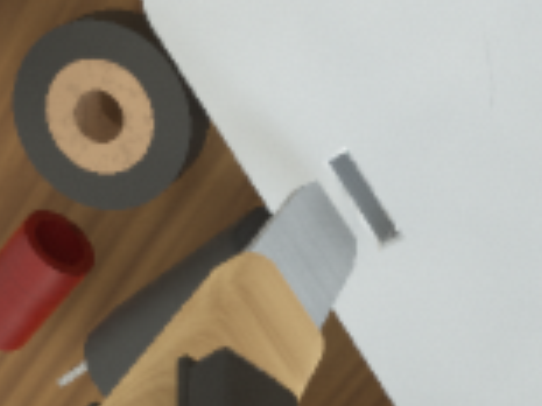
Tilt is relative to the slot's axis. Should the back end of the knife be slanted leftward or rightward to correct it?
It should be slanted leftward.
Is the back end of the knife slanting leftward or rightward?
It slants rightward.
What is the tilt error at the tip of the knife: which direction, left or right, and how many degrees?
Left, 2°
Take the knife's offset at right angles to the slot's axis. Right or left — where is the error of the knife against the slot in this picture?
Left
